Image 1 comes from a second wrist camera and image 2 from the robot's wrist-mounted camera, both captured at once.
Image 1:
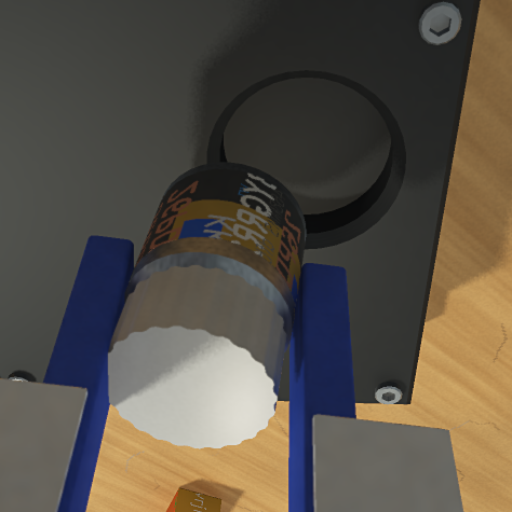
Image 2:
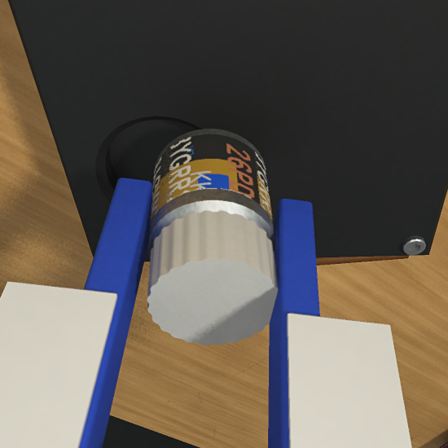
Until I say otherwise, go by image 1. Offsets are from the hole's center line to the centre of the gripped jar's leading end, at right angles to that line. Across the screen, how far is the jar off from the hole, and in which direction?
11.0 mm to the left
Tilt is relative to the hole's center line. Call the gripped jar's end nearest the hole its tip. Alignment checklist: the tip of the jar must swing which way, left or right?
left
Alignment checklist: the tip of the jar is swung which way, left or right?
right
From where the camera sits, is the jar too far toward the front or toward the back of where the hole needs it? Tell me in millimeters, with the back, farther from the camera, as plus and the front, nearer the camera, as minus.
+7.4 mm
